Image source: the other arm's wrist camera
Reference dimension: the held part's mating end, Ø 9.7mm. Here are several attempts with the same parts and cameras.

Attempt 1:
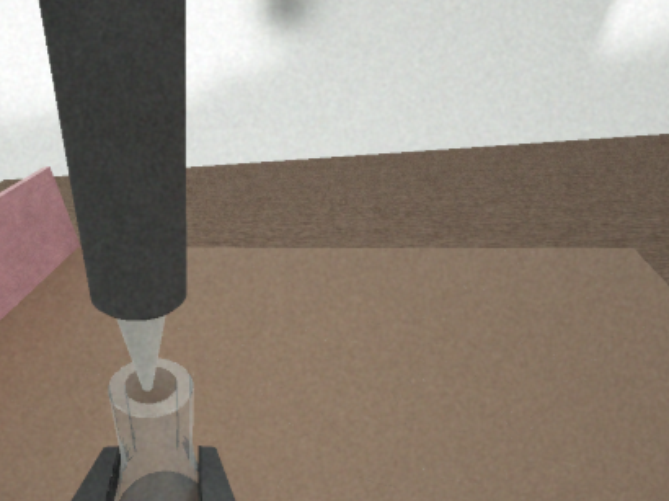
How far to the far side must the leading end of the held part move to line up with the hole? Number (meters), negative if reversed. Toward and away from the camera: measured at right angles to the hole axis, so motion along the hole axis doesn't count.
0.0032
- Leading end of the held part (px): (147, 387)
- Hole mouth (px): (150, 384)

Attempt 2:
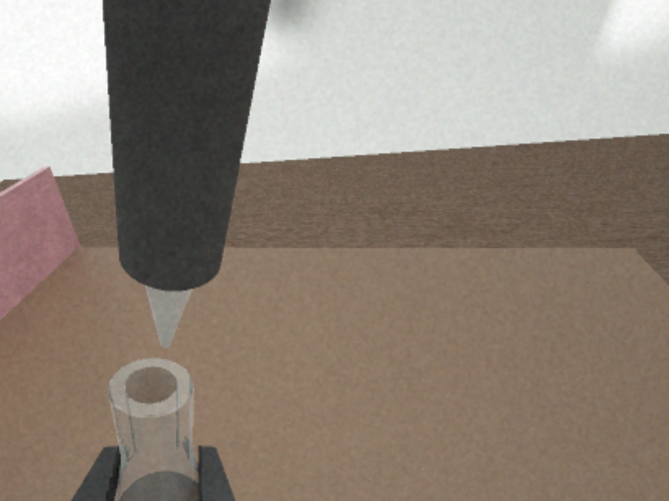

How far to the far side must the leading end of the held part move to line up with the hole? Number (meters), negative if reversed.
-0.0013
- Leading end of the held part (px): (165, 344)
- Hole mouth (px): (150, 384)

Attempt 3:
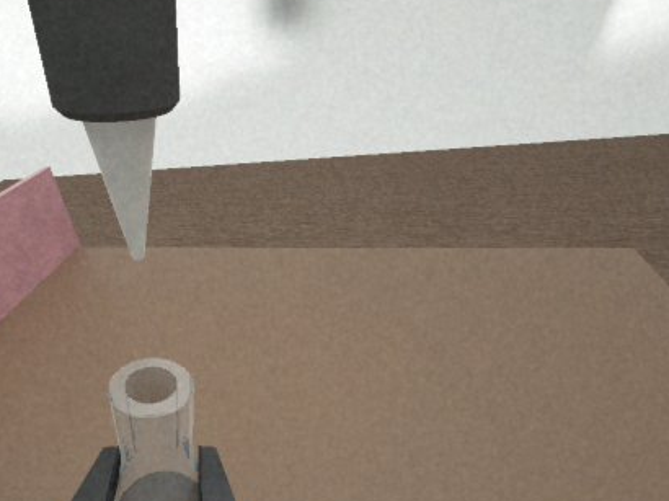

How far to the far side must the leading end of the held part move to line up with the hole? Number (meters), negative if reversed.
0.0000
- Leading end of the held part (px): (138, 257)
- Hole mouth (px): (150, 384)

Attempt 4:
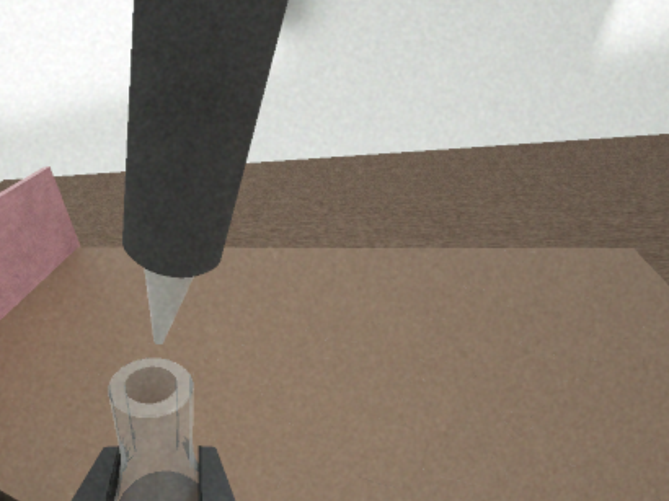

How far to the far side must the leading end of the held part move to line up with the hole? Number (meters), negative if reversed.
-0.0018
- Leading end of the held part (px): (158, 341)
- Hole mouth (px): (150, 384)

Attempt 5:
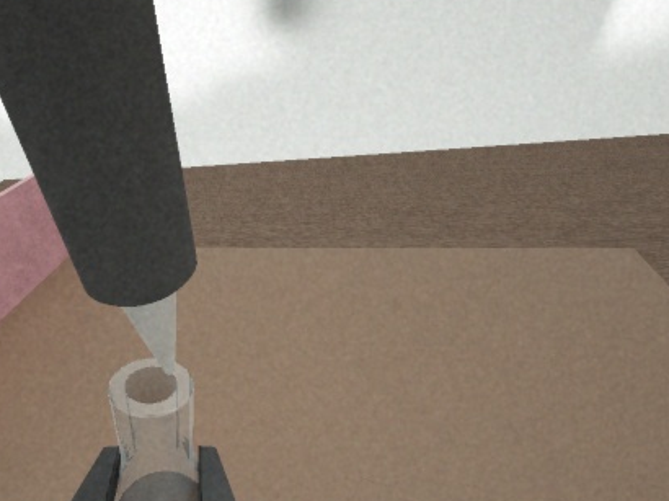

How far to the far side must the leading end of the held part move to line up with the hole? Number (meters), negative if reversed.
0.0086
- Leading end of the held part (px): (170, 370)
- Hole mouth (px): (150, 384)
